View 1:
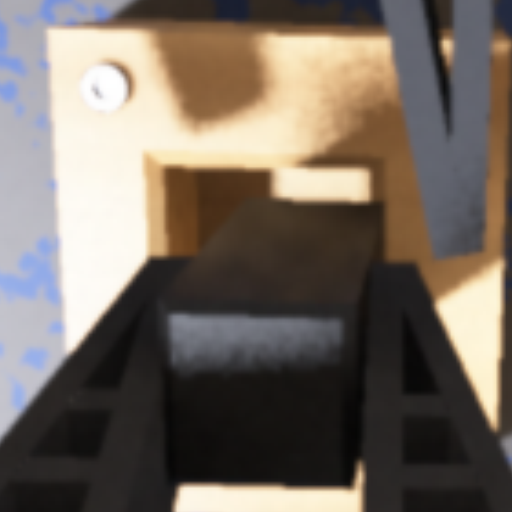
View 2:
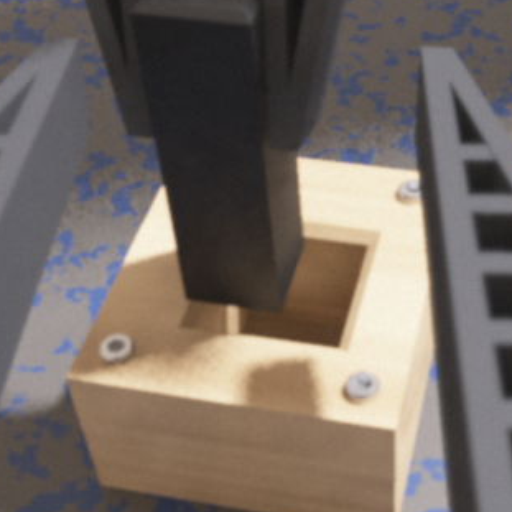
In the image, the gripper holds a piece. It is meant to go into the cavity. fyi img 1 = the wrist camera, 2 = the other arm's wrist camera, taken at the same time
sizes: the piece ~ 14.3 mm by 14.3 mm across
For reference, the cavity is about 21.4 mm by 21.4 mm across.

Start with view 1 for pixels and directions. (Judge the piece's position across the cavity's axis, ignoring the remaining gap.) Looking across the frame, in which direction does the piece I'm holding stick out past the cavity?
To the right.
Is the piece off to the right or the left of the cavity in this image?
The right
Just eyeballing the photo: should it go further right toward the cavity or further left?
It should go further left.
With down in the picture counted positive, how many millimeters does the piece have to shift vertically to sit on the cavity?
1 mm
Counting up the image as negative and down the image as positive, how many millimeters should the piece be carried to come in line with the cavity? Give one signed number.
+1 mm
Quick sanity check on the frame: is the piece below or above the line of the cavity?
Above
